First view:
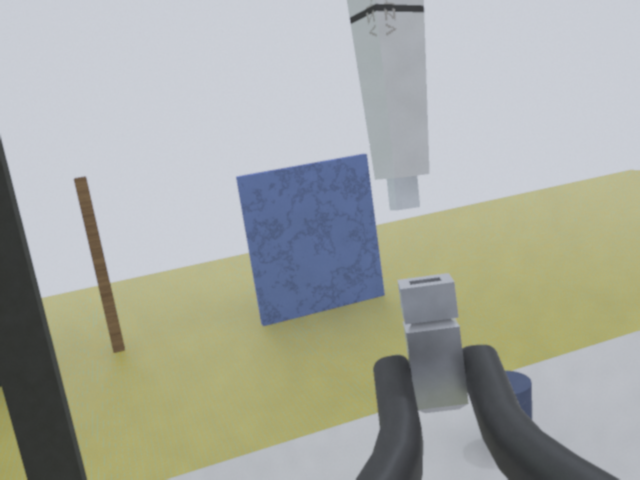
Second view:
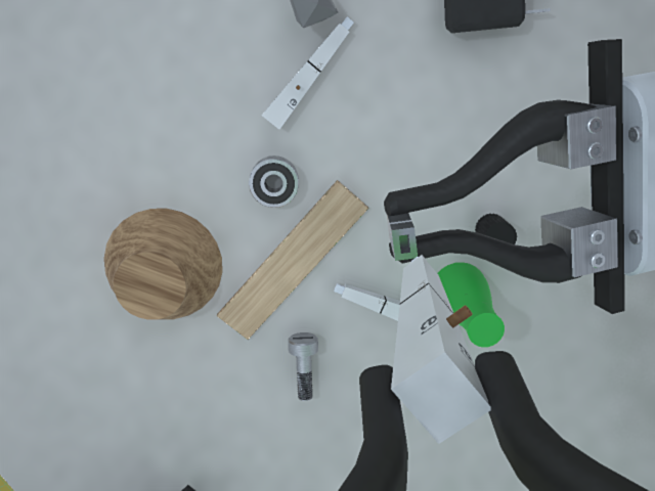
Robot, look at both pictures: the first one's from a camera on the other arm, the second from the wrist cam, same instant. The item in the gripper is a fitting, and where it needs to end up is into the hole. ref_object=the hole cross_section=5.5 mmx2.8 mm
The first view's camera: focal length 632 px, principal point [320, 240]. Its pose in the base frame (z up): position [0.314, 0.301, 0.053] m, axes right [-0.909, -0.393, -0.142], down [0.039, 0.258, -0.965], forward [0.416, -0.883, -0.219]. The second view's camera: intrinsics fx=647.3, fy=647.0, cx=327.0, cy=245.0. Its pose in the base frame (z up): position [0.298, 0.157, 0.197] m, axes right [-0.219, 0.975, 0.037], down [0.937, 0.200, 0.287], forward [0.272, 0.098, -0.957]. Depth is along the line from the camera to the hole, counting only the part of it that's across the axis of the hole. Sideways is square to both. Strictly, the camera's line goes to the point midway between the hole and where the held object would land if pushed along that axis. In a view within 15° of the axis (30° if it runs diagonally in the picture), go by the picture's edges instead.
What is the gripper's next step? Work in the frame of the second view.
Swing the fitting's rear end 3° right and 3° away from the camera, pivoting on its tip. Roll it 32° clockwise, as seen from its rear end. Shift the fitting 2.0 mm left and 2.5 mm toward the camera. Then slide it straight in.

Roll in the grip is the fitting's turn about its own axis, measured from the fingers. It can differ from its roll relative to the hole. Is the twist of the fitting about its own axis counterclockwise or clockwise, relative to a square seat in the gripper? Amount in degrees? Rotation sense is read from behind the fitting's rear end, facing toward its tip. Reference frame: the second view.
counterclockwise, 31°
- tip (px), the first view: [405, 208]
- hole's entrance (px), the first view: [425, 280]
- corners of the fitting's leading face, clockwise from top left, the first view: [389, 210], [412, 207], [420, 207], [397, 210]
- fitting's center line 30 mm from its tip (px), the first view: [387, 28]
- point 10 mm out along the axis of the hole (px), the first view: [418, 225]
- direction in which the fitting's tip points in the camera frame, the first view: [0.11, 0.99, 0.10]
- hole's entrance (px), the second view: [404, 244]
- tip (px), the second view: [419, 265]
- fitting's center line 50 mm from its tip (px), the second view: [432, 343]
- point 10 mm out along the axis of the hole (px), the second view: [408, 255]
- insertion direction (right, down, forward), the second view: [0.02, -0.30, 0.95]
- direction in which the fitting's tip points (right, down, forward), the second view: [0.09, -0.28, 0.96]
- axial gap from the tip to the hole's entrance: 13.6 mm
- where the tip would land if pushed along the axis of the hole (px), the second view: [414, 249]
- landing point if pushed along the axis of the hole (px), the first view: [414, 285]
